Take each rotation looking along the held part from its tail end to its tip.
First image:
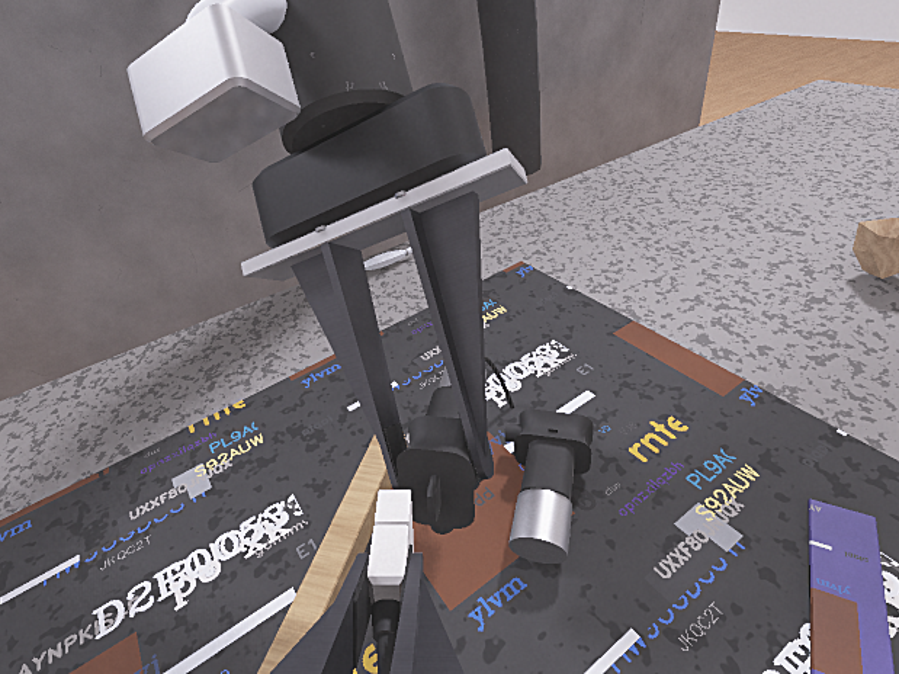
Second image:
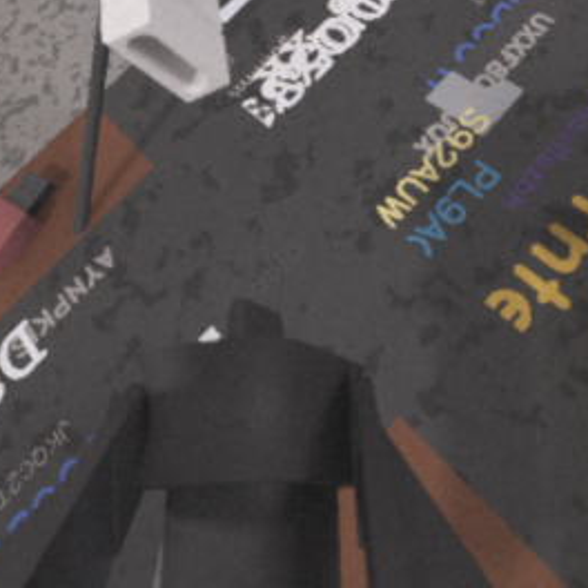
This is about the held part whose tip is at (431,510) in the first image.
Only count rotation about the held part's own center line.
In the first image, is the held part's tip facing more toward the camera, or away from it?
Toward

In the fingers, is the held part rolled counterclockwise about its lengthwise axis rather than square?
Yes

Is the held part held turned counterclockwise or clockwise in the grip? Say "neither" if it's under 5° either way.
Counterclockwise
